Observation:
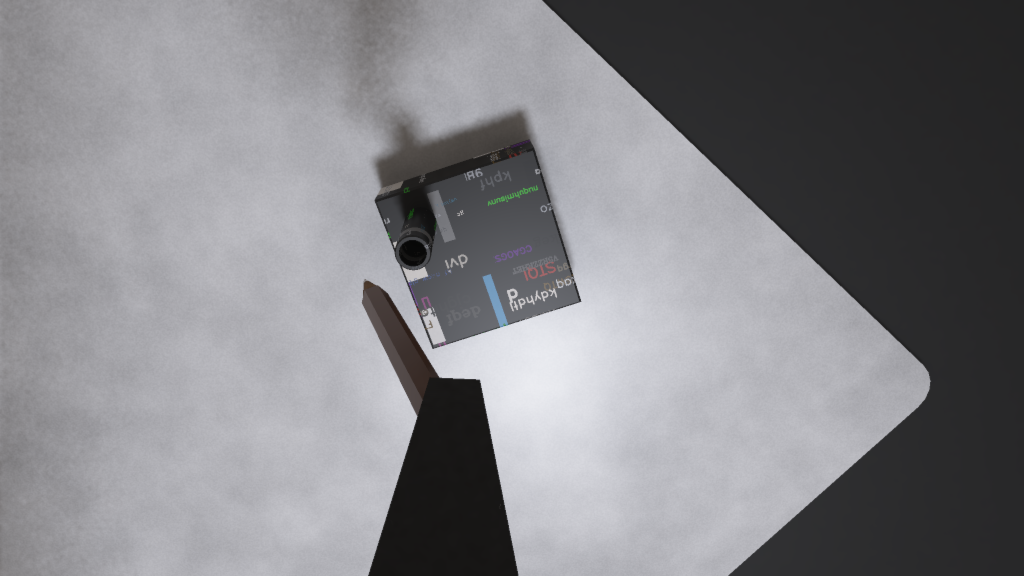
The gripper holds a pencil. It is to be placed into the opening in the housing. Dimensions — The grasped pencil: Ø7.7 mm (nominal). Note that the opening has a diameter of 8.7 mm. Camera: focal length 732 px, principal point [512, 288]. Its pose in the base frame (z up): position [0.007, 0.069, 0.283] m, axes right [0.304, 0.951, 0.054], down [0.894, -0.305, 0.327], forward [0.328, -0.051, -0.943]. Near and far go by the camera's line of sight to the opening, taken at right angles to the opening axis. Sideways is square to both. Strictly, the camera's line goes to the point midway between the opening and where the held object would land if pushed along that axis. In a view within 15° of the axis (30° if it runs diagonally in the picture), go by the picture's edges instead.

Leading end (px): [365, 280]
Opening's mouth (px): [412, 253]
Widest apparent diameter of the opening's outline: 28 px
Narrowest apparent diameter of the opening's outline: 26 px
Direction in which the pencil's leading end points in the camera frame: [-0.34, -0.30, 0.89]
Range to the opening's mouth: 23.1 cm
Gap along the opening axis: 8.8 mm
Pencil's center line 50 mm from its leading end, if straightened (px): [336, 346]
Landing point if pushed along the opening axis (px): [368, 271]
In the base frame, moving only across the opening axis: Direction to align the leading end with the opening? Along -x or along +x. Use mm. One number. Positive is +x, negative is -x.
-1.2
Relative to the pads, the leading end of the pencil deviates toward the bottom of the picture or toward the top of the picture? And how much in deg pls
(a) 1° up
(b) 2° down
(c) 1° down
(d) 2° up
b
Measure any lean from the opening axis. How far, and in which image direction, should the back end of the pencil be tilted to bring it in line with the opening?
15° to the left
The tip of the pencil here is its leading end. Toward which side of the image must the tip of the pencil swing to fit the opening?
Right
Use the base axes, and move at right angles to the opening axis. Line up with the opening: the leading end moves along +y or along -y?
+y
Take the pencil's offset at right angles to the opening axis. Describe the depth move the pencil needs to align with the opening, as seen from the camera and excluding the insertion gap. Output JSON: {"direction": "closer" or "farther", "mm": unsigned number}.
{"direction": "closer", "mm": 10.3}
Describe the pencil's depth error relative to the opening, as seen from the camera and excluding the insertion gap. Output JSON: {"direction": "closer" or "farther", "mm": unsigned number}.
{"direction": "farther", "mm": 10.3}
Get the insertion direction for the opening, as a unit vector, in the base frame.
[0.00, 0.00, -1.00]
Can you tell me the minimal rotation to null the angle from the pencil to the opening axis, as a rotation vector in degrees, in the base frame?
[16, -4, 0]
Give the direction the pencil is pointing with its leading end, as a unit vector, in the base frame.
[-0.08, -0.28, -0.96]
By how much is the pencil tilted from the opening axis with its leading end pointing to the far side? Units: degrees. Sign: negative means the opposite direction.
7
